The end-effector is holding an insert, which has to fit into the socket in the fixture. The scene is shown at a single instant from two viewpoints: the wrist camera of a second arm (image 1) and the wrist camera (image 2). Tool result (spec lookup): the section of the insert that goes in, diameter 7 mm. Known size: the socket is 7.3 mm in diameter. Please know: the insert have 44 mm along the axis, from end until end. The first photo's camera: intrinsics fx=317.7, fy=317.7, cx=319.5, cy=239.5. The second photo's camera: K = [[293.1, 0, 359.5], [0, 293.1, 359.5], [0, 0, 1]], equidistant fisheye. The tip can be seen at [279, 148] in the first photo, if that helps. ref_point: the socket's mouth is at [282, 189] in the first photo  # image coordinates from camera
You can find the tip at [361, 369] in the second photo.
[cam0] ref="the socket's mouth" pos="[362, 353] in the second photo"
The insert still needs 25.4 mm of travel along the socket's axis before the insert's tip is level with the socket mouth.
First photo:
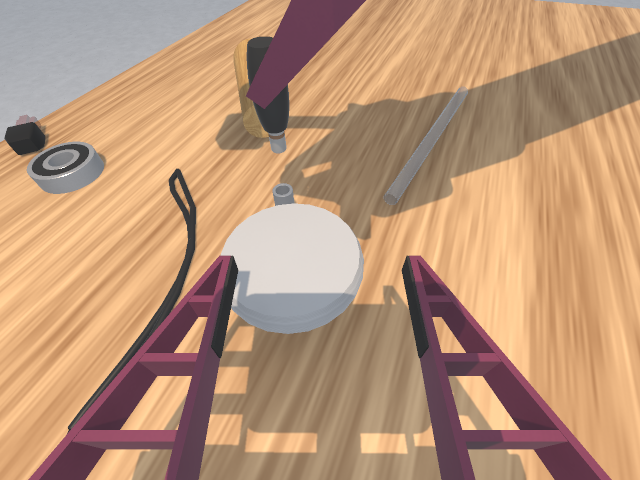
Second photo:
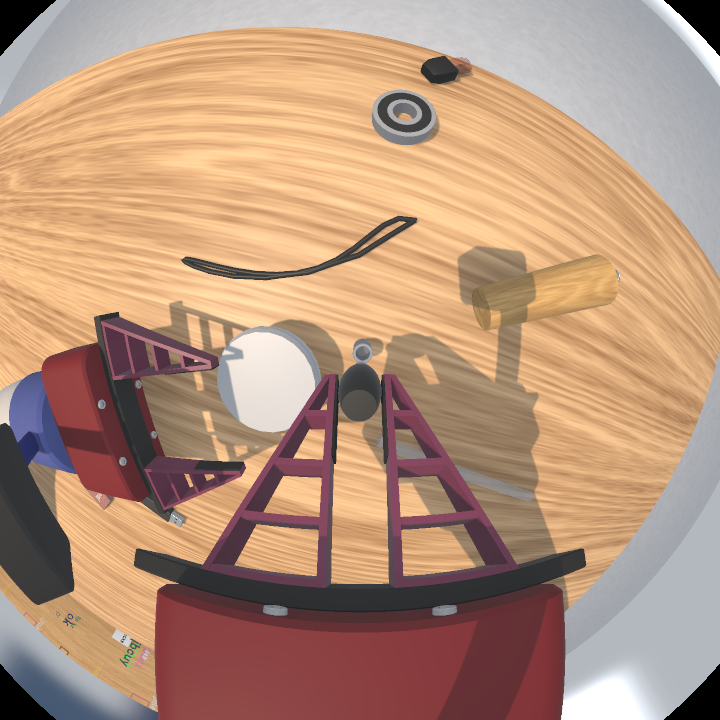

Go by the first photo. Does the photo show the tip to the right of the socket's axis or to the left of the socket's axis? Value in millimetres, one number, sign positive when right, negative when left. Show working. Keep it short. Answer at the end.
Tip at [279, 148], socket at [282, 189]
Gap along the axis ≈ 25.4 mm
Pushed straight in, it lands at [285, 190]
Its miss has a component of 2.5 px right
Scale that way ≈ 1.95 px/mm
Offset = 2.5 / 1.95 = 1.3 mm
=> 1.3
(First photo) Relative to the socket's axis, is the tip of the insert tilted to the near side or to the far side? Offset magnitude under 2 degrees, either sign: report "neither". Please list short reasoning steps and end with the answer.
Tip at [279, 148]
30 mm back along its center line: [268, 82]
If it were straight, that would be at [269, 81]
The difference has a component of 0.5 px to the near side
At about 1.22 px/mm, that's 0.5 / 1.22 = 0.4 mm
Its rear end leans asin(0.4 / 30) = 1° that way, so its tip points to the far side
=> neither
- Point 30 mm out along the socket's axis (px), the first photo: [274, 138]
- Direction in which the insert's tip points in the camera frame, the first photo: [0.03, 0.61, 0.79]
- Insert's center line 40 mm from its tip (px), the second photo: [359, 401]
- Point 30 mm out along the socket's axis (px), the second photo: [363, 368]
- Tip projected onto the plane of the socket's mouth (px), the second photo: [360, 356]
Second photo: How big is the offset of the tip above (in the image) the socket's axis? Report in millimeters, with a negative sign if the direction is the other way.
-1.6
